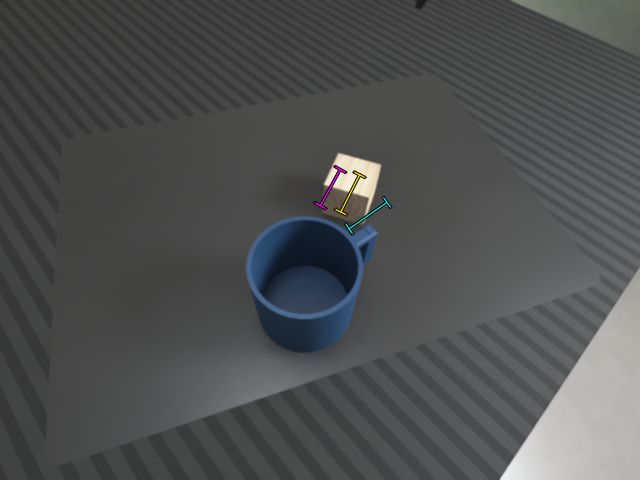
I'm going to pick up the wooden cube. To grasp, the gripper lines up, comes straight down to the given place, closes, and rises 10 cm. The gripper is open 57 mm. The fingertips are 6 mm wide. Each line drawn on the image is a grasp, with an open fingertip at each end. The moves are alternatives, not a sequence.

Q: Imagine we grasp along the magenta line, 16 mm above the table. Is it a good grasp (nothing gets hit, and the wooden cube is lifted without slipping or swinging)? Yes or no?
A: Yes

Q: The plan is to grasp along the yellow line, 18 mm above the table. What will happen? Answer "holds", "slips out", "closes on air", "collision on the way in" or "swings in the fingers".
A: holds
